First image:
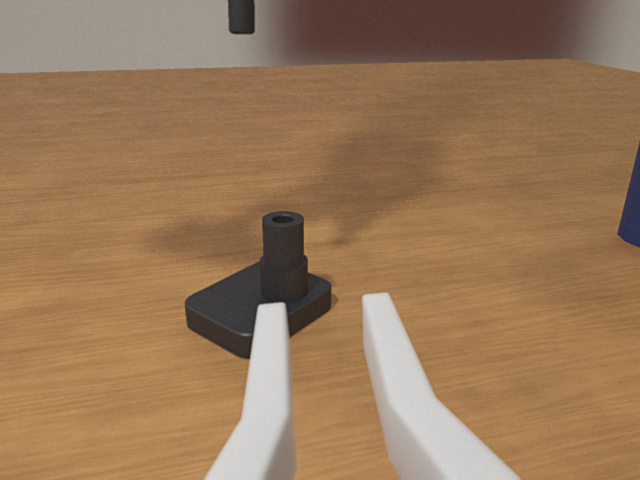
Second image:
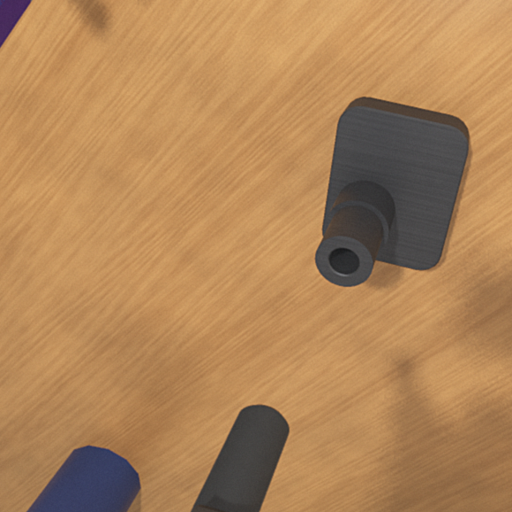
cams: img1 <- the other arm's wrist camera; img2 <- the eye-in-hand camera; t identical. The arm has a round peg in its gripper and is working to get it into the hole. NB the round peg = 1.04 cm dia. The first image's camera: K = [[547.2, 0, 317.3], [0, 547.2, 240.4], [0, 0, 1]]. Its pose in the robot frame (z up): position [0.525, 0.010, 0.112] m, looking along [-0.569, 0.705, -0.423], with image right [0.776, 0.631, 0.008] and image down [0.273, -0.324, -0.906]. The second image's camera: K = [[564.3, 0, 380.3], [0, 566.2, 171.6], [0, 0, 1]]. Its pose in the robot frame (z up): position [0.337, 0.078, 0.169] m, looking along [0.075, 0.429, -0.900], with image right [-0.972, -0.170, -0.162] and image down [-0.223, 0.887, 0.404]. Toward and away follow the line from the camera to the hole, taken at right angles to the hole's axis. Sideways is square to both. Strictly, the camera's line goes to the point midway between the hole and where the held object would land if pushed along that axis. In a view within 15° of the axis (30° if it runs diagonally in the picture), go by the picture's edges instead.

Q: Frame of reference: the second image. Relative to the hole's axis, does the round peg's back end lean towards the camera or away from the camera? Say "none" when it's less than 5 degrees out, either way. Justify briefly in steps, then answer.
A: Tip at (265, 420)
10 mm back along its center line: (245, 466)
If it were straight, that would be at (245, 465)
The difference has a component of 1.1 px away from the camera
At about 3.71 px/mm, that's 1.1 / 3.71 = 0.3 mm
Its back end leans asin(0.3 / 10) = 2° that way, so its tip points towards the camera
=> none
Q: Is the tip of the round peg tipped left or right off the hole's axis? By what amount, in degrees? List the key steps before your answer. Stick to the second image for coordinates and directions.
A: Tip at (265, 420)
10 mm back along its center line: (245, 466)
If it were straight, that would be at (245, 465)
The difference has a component of 0.1 px left
At about 5.68 px/mm, that's 0.1 / 5.68 = 0.0 mm
Its back end leans asin(0.0 / 10) = 0° that way
=> 0 degrees
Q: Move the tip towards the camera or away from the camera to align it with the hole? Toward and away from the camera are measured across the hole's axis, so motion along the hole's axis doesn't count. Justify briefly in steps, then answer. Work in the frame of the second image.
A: The second image: tip at (265, 420), hole at (343, 262)
The first image: tip at (242, 33), hole at (282, 218)
Let g be the gap along the axis, d the offset away from the second image's camera, and s the offset to the right in the second image
s ≈ -2.9 mm
In the second image it looks 33.2 mm out along the axis: 0.58 g + 0.81 d + 0.01 s = 33.2
In the first image it looks 73.4 mm out along the axis: 0.92 g + 0.23 d + 0.31 s = 73.4
Solving: g = 85.9 mm, d = -20.5 mm
=> away
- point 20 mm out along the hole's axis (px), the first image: (282, 179)
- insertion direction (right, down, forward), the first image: [-0.01, 0.91, 0.42]
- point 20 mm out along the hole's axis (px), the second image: (329, 297)
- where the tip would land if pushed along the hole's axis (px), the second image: (355, 211)
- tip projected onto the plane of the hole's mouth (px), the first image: (251, 231)
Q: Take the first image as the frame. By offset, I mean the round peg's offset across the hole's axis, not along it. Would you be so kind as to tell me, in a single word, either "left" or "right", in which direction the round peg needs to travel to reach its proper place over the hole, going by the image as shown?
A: right
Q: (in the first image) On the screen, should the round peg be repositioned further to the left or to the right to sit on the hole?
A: It should be repositioned further to the right.
